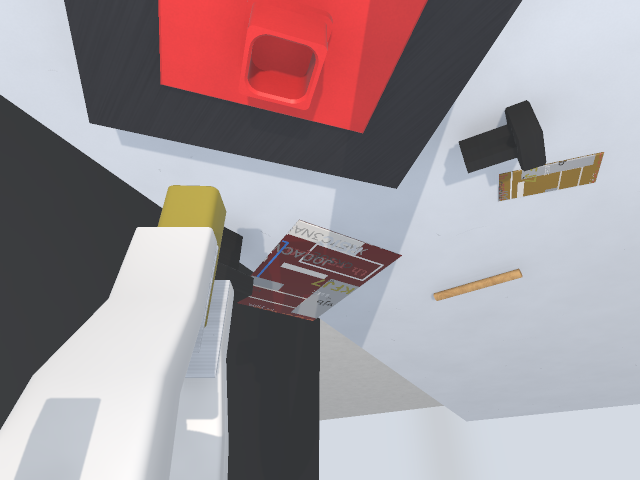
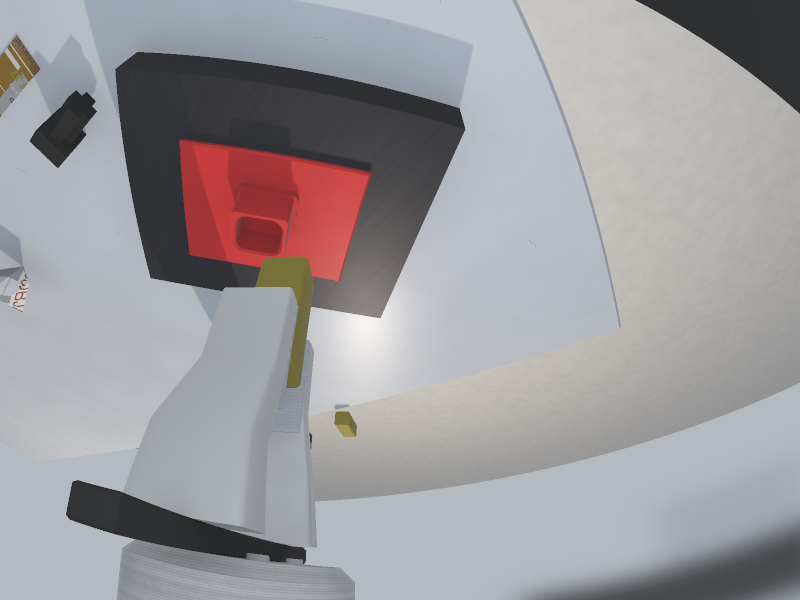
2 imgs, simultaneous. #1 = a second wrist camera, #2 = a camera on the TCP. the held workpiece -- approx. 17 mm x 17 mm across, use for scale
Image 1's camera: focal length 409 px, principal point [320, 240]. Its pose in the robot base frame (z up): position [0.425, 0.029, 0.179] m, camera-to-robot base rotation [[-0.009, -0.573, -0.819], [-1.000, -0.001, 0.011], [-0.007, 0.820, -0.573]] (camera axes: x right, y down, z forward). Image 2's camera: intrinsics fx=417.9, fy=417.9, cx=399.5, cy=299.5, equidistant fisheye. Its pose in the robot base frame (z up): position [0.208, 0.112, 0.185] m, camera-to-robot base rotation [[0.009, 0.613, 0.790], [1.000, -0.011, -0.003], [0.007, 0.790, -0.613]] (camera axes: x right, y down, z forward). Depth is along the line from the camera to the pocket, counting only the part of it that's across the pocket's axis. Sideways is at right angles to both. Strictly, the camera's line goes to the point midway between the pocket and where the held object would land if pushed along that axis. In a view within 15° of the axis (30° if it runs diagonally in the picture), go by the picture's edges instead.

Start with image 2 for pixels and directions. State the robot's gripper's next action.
Swing the held workpiece's back end 5° further from the camera, pivoting on its tip. Turn it 16° clockwise, as seen from its back end. Shift the held workpiece 16.5 mm to the left and 30.5 mm further from the camera. Then slide it straight in.
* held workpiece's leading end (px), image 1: [198, 199]
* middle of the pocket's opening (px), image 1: [280, 71]
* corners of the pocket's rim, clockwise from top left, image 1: [254, 33], [319, 51], [303, 104], [245, 89]
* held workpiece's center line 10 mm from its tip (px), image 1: [193, 224]
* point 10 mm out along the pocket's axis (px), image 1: [279, 88]
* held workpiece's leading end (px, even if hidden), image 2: [288, 273]
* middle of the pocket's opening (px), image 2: [257, 237]
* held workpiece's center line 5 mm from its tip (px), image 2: [286, 283]
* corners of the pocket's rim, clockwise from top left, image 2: [235, 216], [282, 224], [278, 256], [235, 249]
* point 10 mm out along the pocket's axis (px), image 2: [253, 252]
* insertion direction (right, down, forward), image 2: [-0.01, -0.79, 0.61]
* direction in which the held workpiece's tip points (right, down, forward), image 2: [-0.03, -0.73, 0.68]
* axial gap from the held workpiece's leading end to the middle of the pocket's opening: 42.6 mm
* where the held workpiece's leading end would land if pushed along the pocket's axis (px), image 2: [306, 199]
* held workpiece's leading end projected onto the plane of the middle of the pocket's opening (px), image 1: [217, 119]
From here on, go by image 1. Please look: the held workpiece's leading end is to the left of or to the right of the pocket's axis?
left
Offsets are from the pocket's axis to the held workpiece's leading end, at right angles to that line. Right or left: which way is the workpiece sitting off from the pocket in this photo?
left
